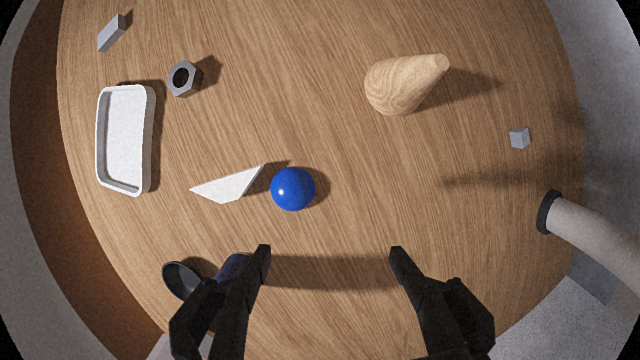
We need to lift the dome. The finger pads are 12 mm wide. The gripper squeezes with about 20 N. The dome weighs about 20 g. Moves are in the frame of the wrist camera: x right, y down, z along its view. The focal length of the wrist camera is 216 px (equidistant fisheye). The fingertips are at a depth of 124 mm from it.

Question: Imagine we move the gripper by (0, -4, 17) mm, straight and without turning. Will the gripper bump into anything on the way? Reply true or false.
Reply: false

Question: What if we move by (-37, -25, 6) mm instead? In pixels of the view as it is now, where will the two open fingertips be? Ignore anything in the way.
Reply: (217, 208) and (330, 214)

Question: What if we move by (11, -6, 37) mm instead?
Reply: (295, 230) and (388, 231)

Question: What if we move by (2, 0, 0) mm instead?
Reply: (274, 252) and (392, 253)
